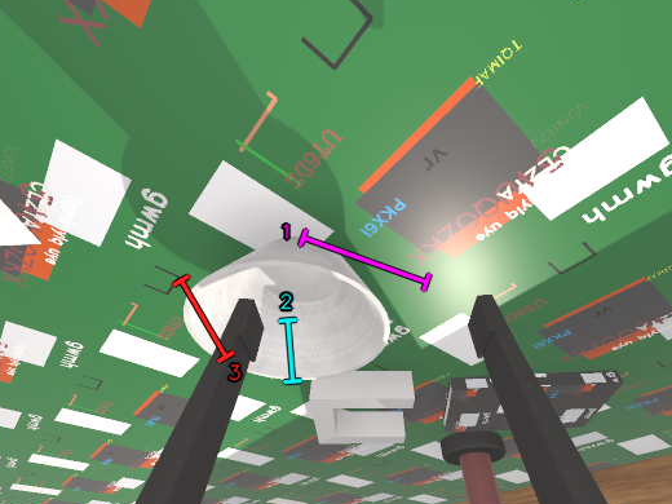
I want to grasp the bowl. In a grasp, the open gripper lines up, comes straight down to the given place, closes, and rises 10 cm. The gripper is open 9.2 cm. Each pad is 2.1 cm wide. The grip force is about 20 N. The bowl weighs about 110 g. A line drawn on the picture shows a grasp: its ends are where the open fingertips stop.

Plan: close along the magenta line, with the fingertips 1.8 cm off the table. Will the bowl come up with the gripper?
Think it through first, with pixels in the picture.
Open fingertips: [303, 237] and [426, 282]
Way in: a finger hits the bowl at [299, 267].
Answer: No.
